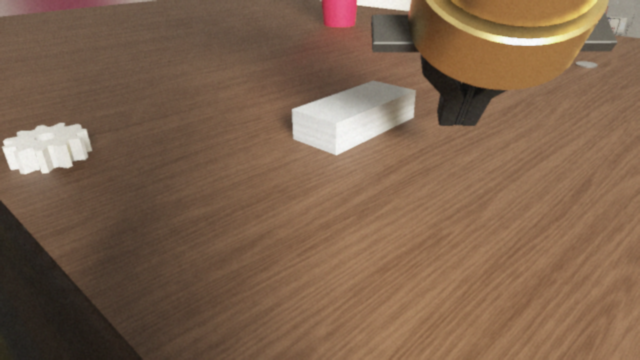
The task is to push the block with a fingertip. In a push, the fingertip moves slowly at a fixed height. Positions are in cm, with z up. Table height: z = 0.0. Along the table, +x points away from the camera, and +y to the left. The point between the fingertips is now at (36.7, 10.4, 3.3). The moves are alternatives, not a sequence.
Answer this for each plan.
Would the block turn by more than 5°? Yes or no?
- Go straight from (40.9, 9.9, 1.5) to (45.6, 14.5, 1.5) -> Yes
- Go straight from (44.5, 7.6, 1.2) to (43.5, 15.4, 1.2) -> Yes
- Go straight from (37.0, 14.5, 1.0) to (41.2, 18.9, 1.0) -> Yes
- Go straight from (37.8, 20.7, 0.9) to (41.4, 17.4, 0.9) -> No
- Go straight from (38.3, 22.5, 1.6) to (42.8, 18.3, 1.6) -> Yes
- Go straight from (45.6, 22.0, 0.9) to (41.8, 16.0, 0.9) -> Yes
